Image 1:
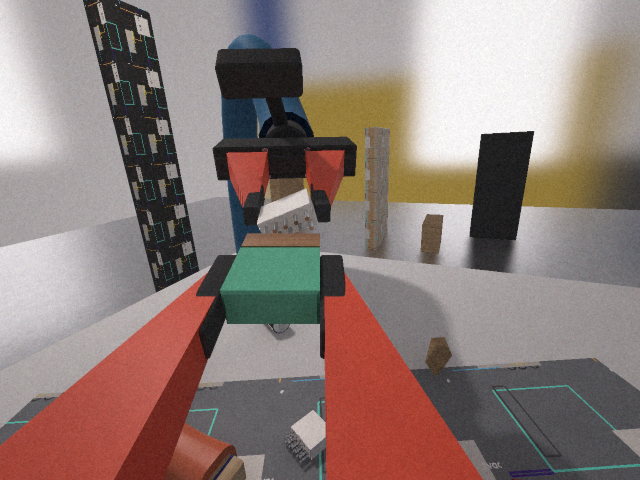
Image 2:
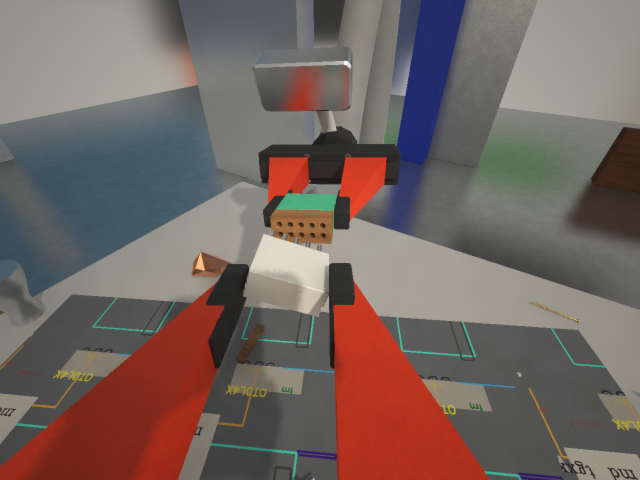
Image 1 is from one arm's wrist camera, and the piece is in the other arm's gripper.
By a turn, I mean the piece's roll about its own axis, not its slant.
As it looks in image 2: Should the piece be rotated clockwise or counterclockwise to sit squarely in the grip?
counterclockwise
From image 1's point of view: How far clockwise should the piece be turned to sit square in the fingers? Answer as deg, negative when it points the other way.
21
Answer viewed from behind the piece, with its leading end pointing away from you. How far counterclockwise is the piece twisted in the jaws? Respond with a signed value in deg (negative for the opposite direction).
-21
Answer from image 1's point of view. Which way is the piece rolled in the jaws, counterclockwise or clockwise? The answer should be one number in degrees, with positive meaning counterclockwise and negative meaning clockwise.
21
